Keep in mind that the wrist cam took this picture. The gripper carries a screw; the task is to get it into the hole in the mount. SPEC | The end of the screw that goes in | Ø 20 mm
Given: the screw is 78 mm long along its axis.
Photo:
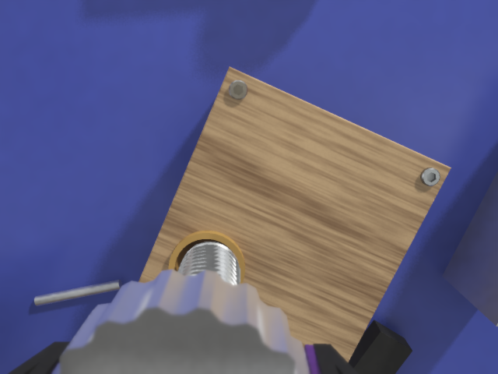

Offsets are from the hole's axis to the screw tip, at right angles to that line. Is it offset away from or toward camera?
Toward
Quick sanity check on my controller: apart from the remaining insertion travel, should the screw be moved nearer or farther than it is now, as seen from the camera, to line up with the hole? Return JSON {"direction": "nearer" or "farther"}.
{"direction": "farther"}
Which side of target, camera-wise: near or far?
Near.
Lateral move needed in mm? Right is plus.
-1.2 mm
